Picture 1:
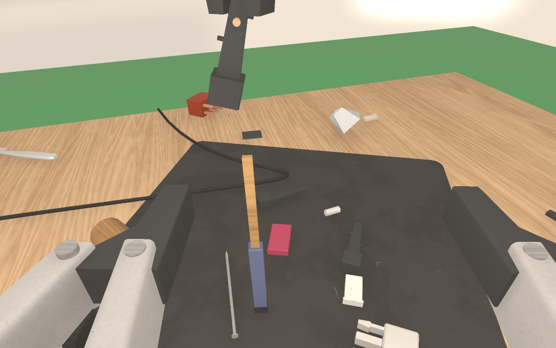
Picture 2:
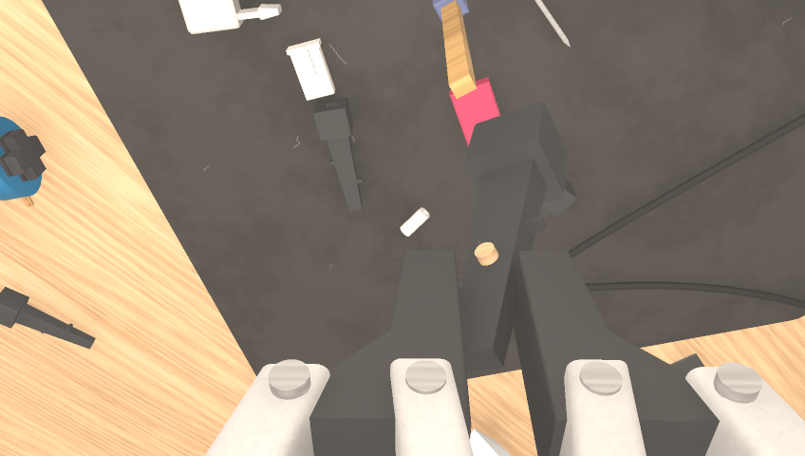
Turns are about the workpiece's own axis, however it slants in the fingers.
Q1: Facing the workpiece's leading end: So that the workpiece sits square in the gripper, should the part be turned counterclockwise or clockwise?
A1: Counterclockwise
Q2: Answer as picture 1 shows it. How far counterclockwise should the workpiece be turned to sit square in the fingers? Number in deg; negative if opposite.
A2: -30
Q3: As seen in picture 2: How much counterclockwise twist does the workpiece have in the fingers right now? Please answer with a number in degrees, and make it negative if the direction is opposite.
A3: 30
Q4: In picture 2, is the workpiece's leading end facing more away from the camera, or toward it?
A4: Away
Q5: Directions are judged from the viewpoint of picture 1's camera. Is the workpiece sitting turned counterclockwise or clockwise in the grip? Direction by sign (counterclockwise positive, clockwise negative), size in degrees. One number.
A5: 30
